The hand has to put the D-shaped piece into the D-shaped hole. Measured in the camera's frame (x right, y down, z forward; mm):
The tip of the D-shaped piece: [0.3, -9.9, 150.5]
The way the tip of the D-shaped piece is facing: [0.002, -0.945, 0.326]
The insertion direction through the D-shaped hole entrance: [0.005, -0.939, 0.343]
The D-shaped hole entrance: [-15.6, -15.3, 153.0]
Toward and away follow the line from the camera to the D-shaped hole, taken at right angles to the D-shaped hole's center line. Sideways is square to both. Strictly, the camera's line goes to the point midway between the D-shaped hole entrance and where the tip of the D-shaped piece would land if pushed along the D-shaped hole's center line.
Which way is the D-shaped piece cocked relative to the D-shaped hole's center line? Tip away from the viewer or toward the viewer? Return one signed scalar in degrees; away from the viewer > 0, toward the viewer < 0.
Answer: -1
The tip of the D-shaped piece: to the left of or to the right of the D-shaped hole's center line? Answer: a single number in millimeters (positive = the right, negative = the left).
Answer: 15.9
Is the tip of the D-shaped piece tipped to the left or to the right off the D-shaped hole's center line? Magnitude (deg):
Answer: 0 deg
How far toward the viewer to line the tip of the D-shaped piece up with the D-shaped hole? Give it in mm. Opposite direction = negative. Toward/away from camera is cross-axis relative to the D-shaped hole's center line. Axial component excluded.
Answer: -1.4
